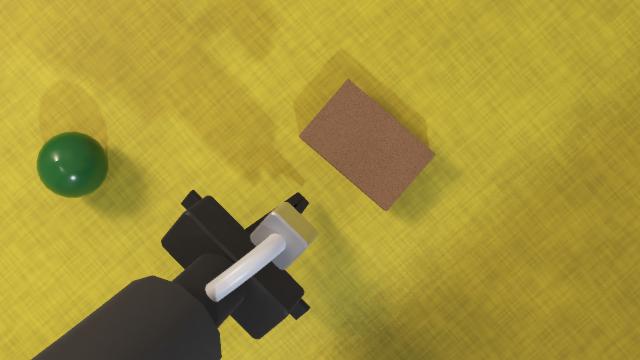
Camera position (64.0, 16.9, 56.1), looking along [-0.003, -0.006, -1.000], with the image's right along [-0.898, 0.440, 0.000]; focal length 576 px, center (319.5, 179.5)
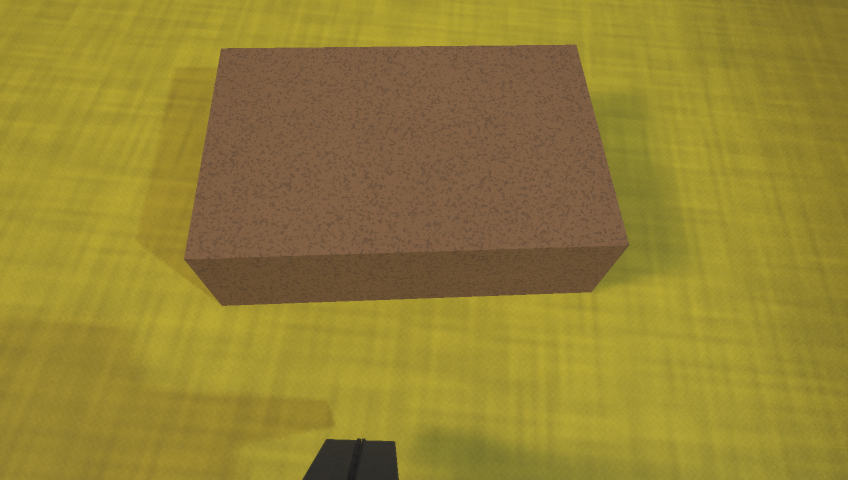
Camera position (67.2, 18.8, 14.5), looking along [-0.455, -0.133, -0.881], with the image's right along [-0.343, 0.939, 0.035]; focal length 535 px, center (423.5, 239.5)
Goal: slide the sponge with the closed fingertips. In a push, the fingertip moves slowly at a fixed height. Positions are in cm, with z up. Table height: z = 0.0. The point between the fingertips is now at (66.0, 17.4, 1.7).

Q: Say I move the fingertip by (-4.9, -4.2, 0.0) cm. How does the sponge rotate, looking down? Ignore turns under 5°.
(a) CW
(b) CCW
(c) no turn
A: a
